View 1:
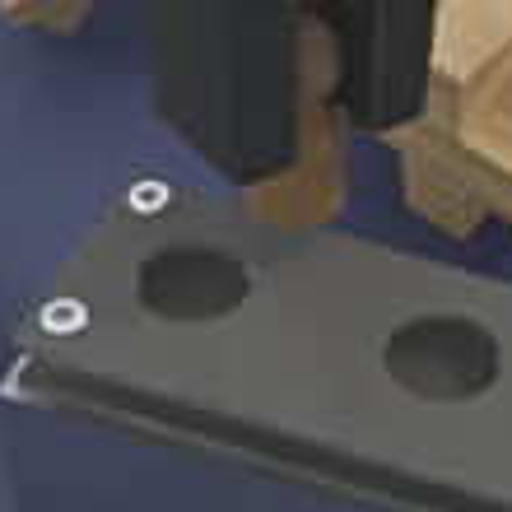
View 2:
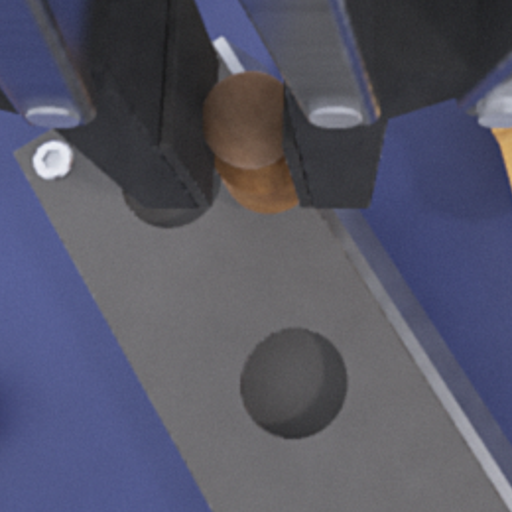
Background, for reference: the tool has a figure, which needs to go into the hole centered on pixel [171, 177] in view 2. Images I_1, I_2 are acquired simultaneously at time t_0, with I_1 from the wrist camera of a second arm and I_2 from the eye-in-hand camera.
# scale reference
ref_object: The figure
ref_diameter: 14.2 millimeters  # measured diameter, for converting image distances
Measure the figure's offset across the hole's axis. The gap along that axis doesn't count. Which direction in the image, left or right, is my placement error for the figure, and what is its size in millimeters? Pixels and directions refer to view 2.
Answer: Right, 17.2 mm
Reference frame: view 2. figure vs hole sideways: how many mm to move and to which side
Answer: 17.2 mm, left
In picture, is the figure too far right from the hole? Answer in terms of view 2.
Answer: Yes
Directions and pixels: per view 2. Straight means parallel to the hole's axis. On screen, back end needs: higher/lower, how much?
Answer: Lower, 3°
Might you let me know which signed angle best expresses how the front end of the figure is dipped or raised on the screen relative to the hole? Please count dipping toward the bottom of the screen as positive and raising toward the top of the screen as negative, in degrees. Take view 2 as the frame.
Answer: +3°
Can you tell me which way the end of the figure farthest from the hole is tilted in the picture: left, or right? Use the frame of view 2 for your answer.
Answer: Right
